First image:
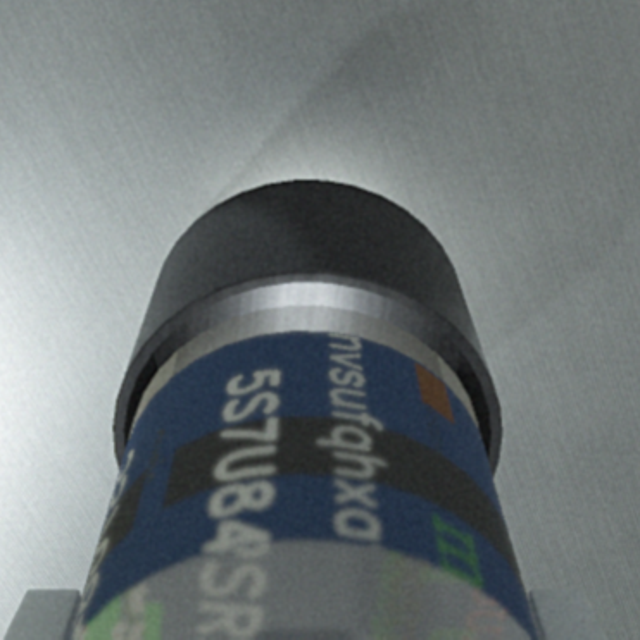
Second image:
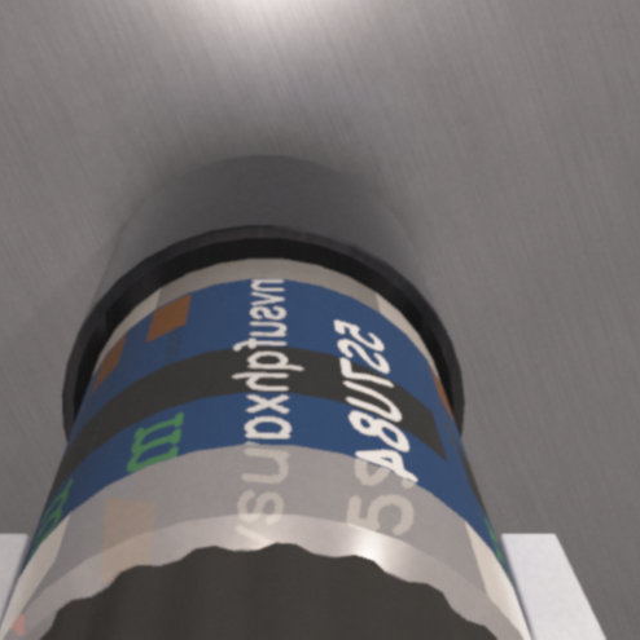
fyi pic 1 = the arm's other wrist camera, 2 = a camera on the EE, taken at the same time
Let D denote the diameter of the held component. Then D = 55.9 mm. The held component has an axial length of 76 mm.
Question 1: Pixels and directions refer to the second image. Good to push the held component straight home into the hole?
Yes. It's lined up and straight, so guide it straight in.
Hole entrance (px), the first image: (307, 445)
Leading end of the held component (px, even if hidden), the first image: (305, 449)
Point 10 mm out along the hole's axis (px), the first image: (307, 486)
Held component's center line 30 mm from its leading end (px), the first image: (305, 591)
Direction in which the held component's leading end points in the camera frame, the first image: [0.00, -0.39, 0.92]
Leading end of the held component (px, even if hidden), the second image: (265, 419)
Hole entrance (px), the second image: (263, 415)
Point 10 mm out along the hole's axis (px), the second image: (262, 451)
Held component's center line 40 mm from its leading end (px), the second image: (264, 603)
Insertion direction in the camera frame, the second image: [0.00, -0.26, 0.97]
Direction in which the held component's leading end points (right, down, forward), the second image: [0.00, -0.26, 0.97]
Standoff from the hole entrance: 1.0 mm
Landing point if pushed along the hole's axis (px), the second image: (265, 415)
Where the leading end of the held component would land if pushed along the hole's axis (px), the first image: (305, 445)
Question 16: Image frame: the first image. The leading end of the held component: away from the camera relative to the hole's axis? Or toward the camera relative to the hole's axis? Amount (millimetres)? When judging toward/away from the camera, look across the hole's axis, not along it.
0.0 mm
